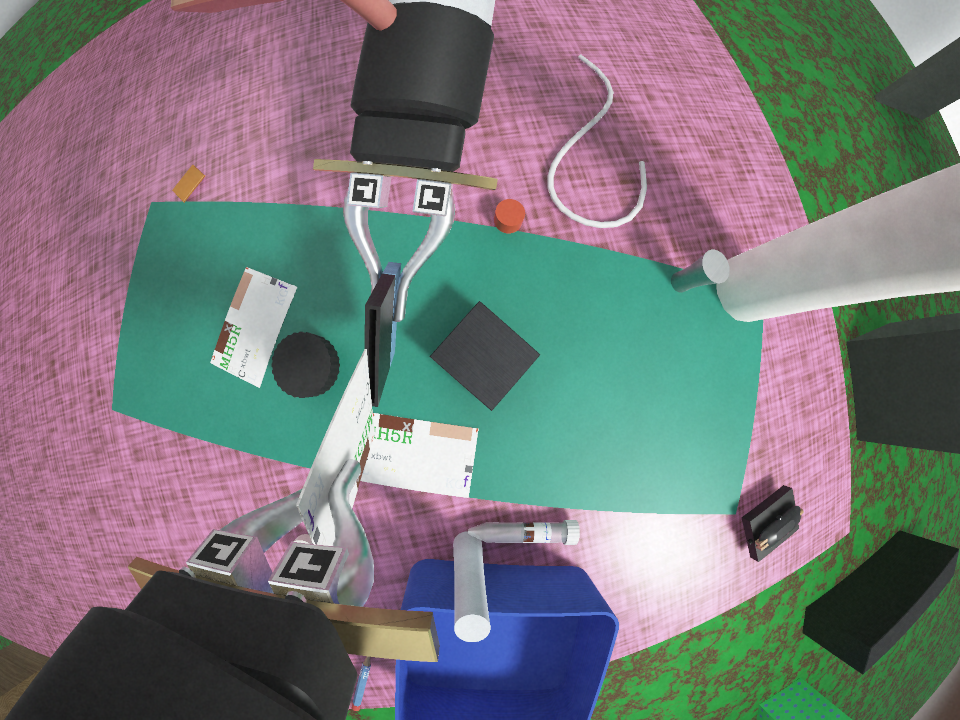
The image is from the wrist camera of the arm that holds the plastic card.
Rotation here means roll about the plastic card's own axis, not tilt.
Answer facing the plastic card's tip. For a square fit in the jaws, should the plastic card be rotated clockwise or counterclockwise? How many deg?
clockwise, 8°

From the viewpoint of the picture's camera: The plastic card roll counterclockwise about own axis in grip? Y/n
no

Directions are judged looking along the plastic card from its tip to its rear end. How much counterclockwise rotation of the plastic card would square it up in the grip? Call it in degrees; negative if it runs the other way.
-8

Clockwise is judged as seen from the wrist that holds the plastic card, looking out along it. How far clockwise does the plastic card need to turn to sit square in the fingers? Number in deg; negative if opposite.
-8
